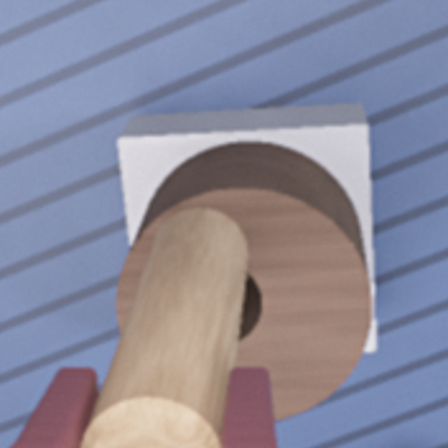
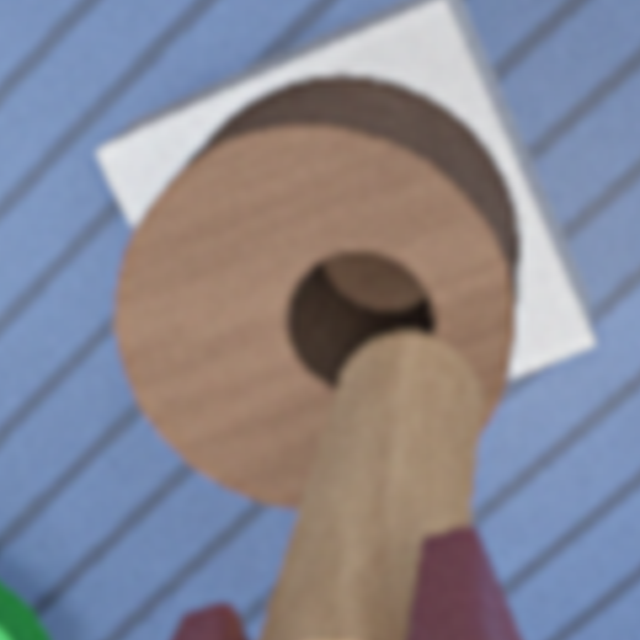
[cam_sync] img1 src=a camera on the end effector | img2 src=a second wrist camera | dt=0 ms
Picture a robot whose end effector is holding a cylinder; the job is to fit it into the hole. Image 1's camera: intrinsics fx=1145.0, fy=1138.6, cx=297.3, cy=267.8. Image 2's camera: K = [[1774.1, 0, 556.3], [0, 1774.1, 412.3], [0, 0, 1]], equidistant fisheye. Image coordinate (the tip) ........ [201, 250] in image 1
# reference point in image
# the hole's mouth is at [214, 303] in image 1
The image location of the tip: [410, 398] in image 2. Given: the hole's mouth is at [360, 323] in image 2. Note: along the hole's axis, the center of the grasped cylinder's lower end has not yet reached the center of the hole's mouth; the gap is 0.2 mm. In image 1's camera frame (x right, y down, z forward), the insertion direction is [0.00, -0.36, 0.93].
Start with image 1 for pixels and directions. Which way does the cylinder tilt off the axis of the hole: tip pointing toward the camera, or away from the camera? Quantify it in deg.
0°

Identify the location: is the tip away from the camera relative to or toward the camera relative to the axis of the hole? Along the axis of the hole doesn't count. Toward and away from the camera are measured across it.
Toward
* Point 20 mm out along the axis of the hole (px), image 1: [209, 334]
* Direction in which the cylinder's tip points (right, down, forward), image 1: [0.00, -0.35, 0.94]
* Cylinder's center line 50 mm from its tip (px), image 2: [384, 523]
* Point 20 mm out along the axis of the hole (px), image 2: [346, 363]
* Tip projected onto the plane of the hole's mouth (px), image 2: [410, 398]
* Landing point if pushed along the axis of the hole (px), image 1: [201, 250]
